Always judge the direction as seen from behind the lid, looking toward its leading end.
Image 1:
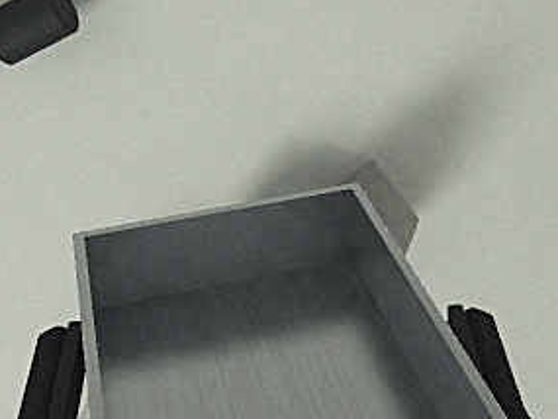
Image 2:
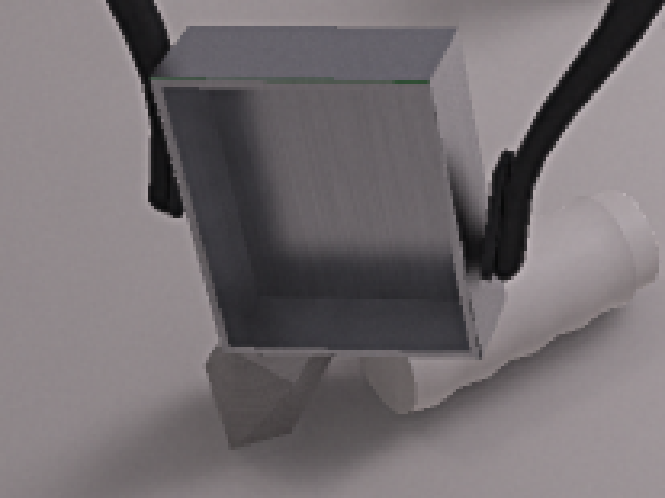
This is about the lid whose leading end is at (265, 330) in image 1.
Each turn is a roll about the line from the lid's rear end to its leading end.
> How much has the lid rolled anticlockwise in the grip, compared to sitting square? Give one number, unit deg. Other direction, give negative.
-13
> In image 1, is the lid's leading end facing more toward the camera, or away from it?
Toward
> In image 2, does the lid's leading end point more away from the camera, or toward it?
Toward
